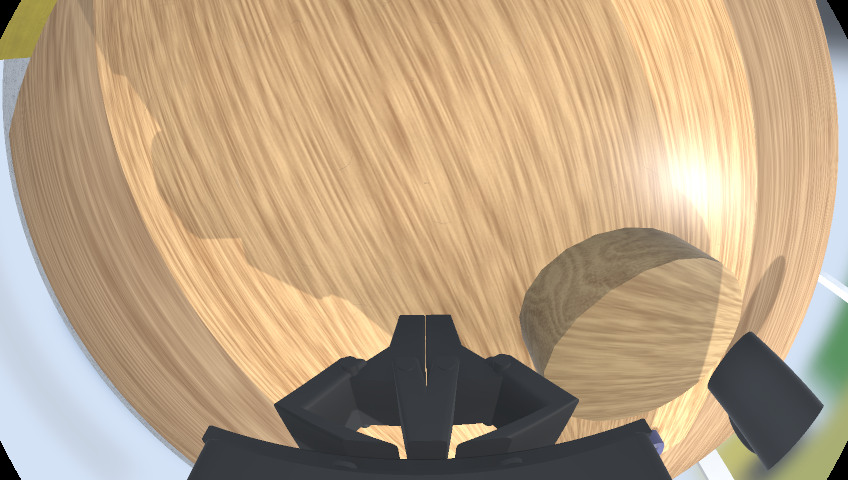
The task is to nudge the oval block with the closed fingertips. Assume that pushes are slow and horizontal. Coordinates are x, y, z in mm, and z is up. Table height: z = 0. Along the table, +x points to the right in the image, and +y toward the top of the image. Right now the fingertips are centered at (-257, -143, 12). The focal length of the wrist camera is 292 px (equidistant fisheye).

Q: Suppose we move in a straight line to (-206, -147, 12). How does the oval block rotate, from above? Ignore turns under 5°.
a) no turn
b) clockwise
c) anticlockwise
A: a
